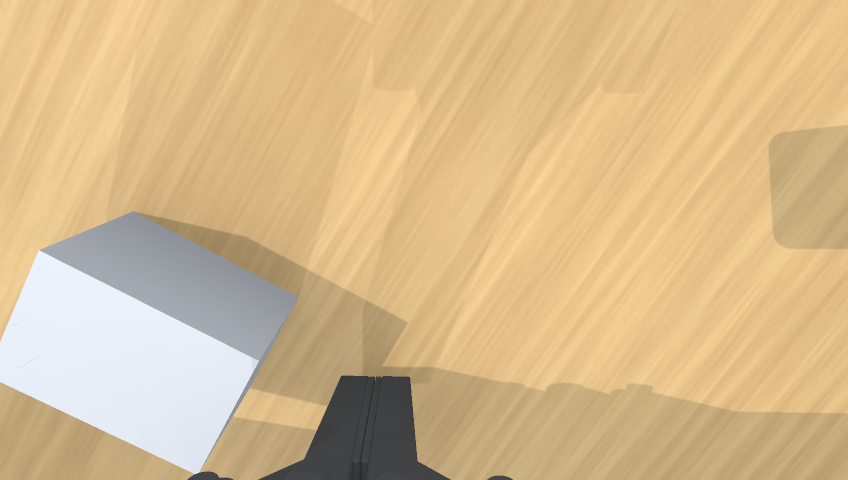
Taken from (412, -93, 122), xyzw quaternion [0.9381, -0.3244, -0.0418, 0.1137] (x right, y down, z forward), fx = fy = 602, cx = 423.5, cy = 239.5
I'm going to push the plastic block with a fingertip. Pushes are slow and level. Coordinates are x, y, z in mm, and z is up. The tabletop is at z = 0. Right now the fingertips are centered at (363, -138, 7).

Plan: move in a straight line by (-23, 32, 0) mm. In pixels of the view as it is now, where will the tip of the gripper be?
(194, 366)

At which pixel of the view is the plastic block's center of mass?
(162, 331)

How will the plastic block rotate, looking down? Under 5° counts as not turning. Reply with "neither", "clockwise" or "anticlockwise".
clockwise
